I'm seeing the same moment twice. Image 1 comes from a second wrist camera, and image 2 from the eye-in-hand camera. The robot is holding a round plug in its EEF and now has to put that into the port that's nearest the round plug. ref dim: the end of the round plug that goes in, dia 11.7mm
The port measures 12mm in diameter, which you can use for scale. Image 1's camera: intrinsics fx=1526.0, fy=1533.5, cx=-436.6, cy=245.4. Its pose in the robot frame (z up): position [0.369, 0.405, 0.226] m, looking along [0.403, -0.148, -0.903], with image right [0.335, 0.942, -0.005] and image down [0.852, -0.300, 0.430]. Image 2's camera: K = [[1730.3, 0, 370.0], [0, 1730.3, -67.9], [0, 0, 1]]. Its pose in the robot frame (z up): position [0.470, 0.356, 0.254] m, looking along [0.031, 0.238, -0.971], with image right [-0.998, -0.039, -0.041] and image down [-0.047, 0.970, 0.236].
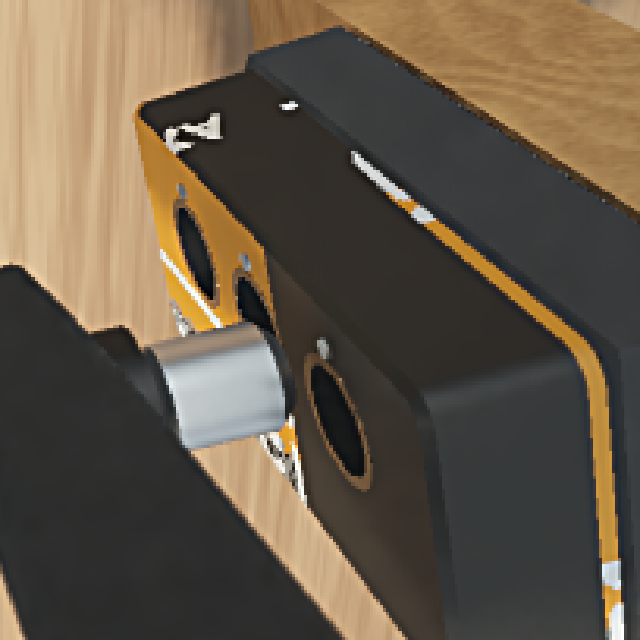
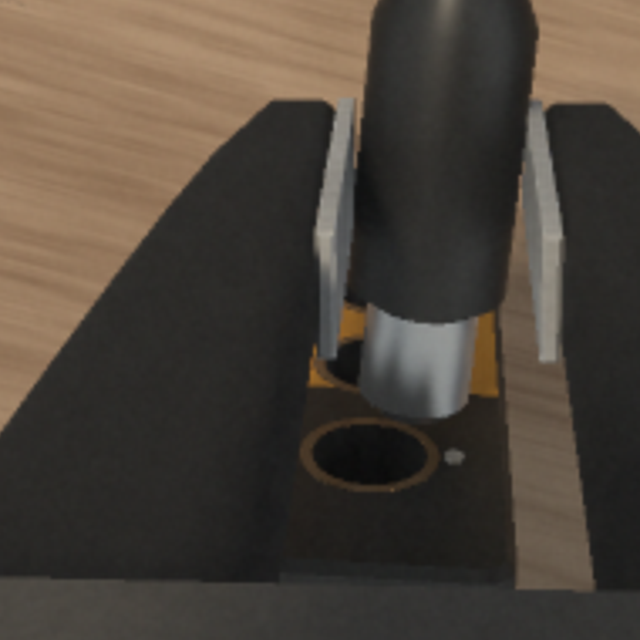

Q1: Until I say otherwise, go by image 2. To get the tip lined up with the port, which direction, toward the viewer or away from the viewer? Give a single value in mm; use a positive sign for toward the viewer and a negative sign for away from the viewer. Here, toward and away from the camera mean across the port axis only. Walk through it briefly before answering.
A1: Image 2: tip at [412, 404], port at [369, 453]
Image 1: tip at [279, 371], port at [337, 420]
Let g be the gap along the axis, d the offset away from image 2's camera, and s the offset to the right in image 2
s ≈ 4.2 mm
In image 2 it looks 5.2 mm out along the axis: 0.86 g + 0.51 d - 0.01 s = 5.2
In image 1 it looks -6.3 mm across the axis (down is positive): -0.61 d - 0.79 s = -6.3
Solving: g = 3.2 mm, d = 4.9 mm
So: +4.9
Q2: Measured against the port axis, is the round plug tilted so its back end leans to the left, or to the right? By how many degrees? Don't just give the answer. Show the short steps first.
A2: Tip at [412, 404]
30 mm back along its center line: [442, 138]
If it were straight, that would be at [425, 137]
The difference has a component of 17.1 px to the right
At about 9.83 px/mm, that's 17.1 / 9.83 = 1.7 mm
Its back end leans asin(1.7 / 30) = 3° that way, so its tip points to the left
So: 3 degrees right
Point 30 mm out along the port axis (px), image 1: [45, 502]
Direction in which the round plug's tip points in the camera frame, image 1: [0.96, -0.25, -0.13]
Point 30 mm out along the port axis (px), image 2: [381, 183]
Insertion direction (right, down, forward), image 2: [-0.04, 0.97, 0.24]
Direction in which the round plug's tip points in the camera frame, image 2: [-0.10, 0.97, 0.23]
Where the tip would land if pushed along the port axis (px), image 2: [410, 431]
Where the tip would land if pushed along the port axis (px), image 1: [310, 362]
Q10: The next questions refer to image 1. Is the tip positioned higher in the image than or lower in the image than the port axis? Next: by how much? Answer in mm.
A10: 6.3 mm higher
